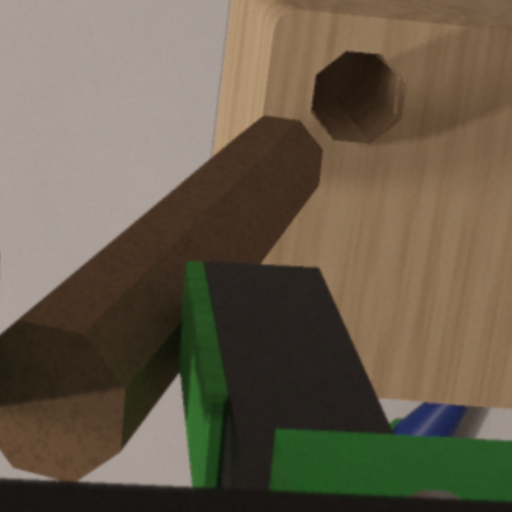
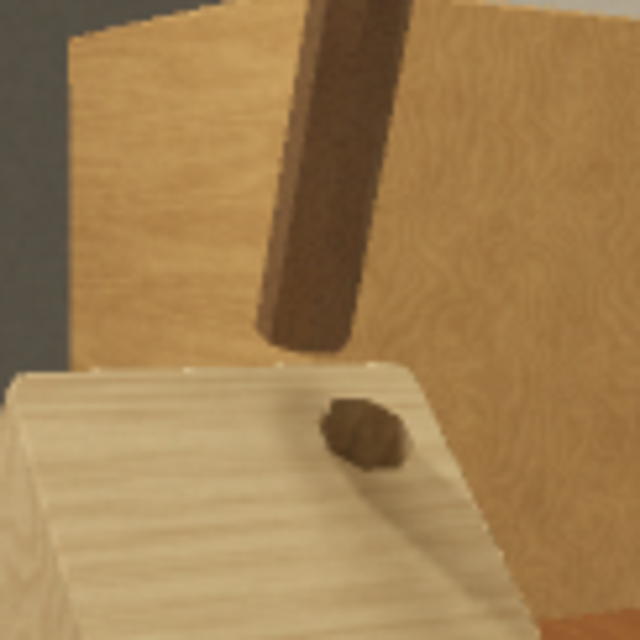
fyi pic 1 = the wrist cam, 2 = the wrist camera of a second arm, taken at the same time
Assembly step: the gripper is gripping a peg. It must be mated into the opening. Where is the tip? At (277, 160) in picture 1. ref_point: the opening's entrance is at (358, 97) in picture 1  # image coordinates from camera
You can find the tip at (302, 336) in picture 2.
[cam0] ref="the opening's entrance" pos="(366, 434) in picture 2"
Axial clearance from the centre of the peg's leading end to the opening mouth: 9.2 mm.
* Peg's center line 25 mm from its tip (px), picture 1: (238, 201)
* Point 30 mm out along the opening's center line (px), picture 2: (426, 306)
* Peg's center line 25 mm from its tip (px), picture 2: (327, 193)
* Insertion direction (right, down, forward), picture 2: [-0.39, 0.68, 0.63]
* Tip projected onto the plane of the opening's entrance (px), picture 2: (286, 374)
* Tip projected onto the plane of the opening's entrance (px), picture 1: (270, 145)
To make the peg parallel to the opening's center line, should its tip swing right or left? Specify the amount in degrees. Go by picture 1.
21° left
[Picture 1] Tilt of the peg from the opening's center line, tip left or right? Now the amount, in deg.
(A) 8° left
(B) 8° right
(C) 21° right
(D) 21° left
C
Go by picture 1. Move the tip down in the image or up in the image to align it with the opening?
Up
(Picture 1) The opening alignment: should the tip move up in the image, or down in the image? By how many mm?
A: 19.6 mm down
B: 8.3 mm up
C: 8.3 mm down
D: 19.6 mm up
B
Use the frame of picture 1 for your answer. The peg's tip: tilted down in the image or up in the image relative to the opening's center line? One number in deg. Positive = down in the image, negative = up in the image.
2
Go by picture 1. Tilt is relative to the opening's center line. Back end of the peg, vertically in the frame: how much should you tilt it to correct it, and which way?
2°, down
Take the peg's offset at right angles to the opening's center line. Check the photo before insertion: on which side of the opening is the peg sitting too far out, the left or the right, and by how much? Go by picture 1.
The left, 15.0 mm
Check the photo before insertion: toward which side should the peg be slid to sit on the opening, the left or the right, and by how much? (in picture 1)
The right, 15.0 mm
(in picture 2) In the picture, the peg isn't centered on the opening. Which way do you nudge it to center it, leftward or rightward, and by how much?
Rightward, 16.2 mm
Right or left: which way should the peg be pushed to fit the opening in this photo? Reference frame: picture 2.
It should be pushed to the right.
